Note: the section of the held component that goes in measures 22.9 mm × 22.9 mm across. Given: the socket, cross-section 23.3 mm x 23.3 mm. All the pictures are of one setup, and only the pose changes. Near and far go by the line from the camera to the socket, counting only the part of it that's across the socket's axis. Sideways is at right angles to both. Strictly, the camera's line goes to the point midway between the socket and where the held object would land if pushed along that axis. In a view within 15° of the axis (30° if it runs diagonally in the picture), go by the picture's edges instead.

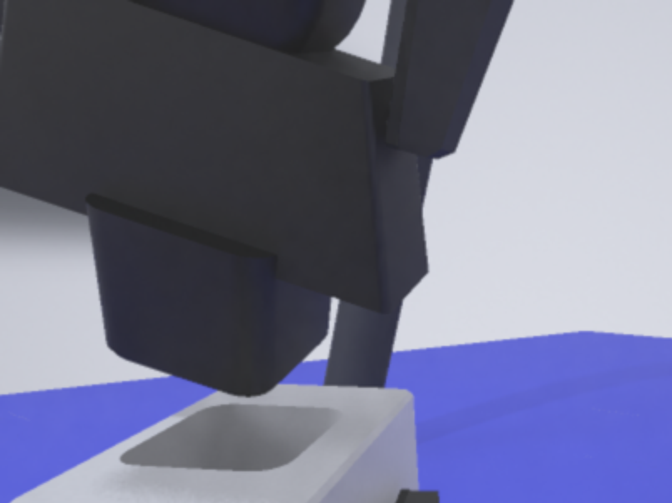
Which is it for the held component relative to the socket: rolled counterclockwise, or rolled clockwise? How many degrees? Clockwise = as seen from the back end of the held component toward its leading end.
clockwise, 2.2 deg
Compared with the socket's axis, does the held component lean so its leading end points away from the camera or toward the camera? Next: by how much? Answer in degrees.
away, 20.3 deg
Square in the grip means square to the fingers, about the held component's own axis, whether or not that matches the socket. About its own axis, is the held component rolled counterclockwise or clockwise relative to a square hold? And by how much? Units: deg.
counterclockwise, 1.3 deg
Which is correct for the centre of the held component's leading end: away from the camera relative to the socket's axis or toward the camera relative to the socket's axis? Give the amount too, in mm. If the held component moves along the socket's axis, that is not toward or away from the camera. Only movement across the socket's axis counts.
away, 7 mm
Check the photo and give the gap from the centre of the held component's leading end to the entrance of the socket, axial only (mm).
12 mm

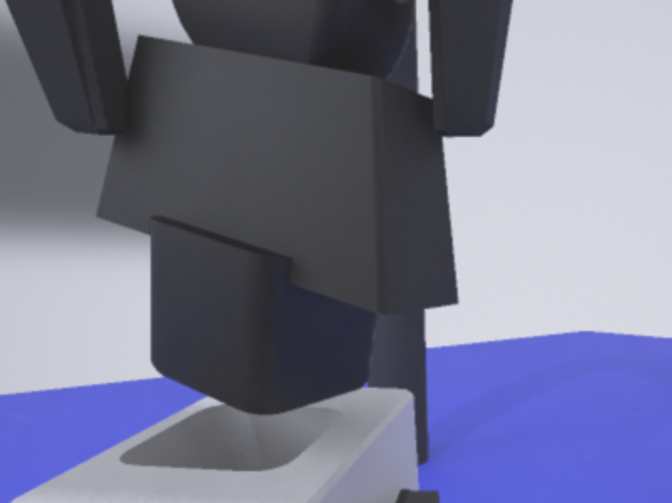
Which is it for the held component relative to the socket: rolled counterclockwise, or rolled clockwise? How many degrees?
clockwise, 19.5 deg
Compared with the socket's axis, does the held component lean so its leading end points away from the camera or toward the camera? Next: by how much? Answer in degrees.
away, 5.6 deg
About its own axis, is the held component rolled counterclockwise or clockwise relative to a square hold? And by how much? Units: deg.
clockwise, 19.5 deg
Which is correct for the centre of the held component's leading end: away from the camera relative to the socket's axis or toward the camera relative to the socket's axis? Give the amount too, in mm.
away, 3 mm
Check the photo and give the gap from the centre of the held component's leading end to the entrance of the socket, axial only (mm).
7 mm

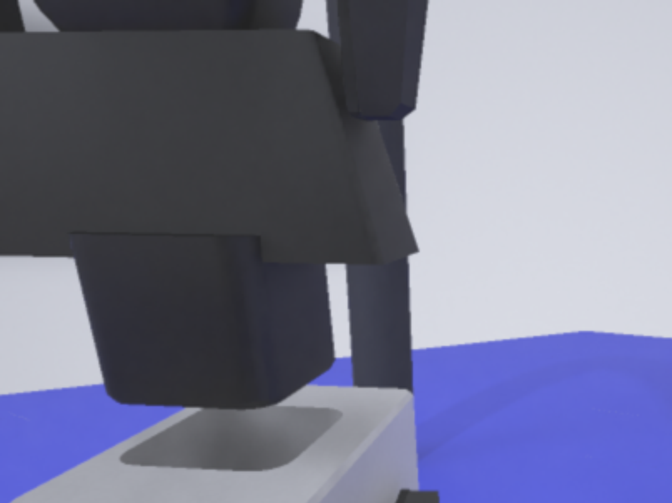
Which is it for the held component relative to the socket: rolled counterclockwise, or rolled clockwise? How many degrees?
0.0 deg
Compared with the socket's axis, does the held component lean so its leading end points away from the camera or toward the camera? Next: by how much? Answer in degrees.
0.0 deg
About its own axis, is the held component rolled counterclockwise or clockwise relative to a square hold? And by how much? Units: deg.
0.0 deg
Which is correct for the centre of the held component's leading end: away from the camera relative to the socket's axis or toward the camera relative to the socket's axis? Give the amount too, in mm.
0 mm
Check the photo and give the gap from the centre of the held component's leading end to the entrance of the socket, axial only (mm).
8 mm

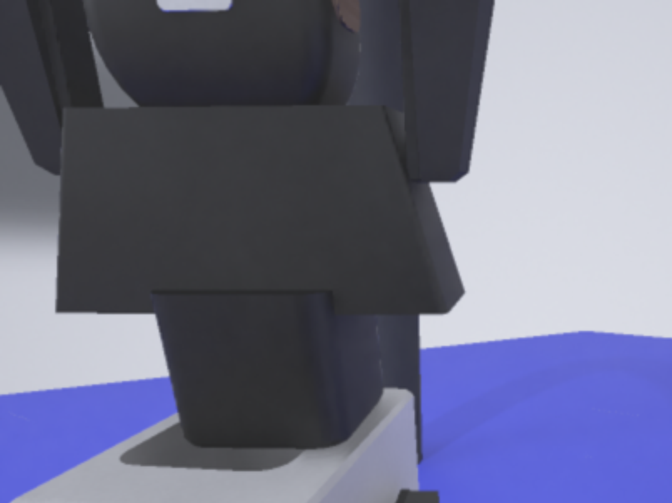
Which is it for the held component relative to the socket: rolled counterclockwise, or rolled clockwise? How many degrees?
counterclockwise, 3.1 deg
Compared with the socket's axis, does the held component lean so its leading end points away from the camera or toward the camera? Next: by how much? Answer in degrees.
away, 0.5 deg
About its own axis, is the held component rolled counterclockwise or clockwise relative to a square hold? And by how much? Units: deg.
counterclockwise, 3.1 deg
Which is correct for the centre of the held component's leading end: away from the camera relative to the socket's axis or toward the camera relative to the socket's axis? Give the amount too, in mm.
away, 1 mm
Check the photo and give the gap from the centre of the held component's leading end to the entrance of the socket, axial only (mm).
1 mm

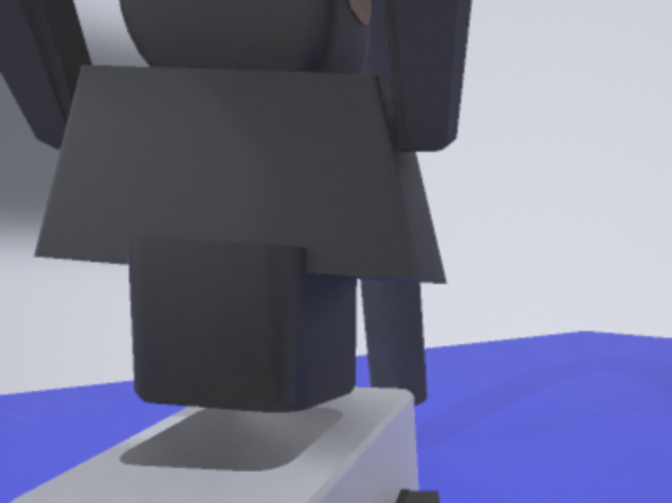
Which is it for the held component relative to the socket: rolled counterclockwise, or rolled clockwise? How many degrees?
0.0 deg
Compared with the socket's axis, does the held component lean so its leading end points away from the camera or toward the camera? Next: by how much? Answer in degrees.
toward, 7.8 deg
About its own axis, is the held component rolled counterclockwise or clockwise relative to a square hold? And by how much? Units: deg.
counterclockwise, 0.2 deg
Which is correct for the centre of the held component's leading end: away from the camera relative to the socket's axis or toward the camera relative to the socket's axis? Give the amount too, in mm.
0 mm
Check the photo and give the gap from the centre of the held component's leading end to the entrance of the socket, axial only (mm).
5 mm

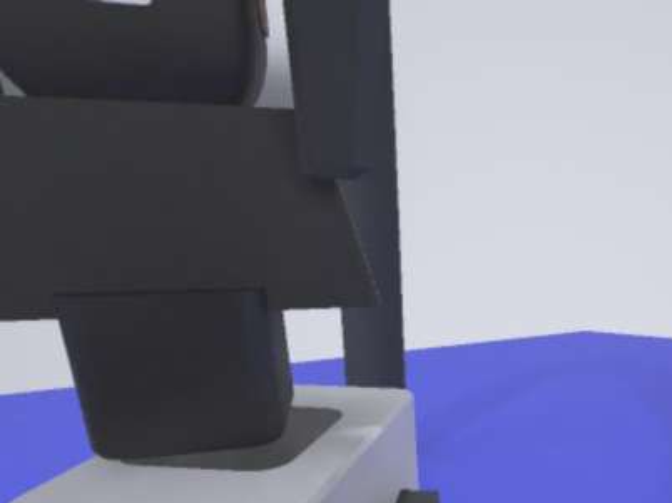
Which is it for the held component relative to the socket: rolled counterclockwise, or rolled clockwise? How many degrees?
counterclockwise, 22.1 deg
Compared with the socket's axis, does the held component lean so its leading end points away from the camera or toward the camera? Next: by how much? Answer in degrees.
0.0 deg
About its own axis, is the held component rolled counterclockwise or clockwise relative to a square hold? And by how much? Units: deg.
counterclockwise, 22.1 deg
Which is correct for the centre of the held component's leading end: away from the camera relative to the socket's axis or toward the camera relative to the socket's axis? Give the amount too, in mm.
away, 3 mm
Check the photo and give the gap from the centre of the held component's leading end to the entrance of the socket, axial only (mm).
1 mm

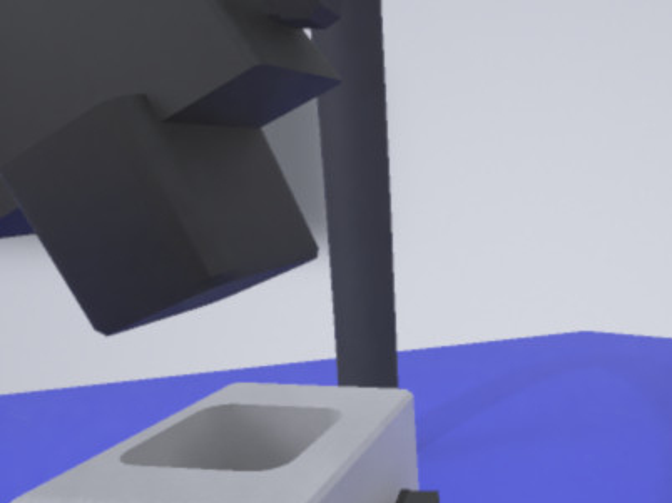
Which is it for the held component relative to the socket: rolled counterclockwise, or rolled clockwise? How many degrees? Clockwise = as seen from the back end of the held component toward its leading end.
clockwise, 8.3 deg
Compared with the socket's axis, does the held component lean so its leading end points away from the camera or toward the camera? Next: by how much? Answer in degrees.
toward, 12.4 deg
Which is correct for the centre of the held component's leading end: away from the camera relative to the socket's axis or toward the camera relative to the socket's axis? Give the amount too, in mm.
0 mm
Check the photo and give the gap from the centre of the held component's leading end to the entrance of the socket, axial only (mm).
20 mm

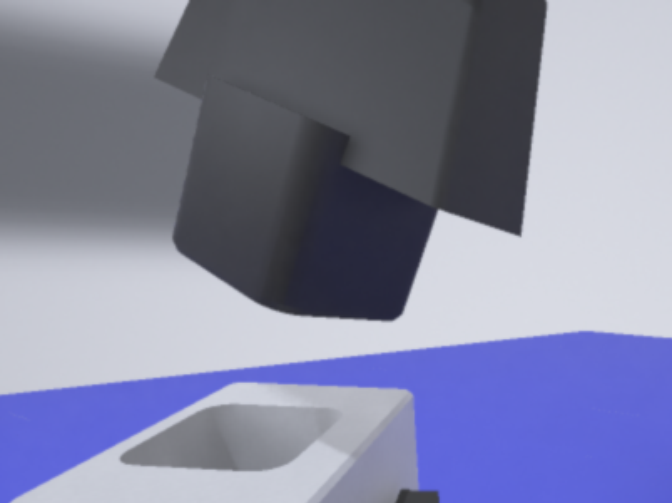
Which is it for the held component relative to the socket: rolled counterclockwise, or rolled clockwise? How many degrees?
clockwise, 26.0 deg
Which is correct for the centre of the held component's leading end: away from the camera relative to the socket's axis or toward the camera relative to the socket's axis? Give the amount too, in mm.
toward, 4 mm
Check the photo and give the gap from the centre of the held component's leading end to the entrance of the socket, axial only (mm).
21 mm
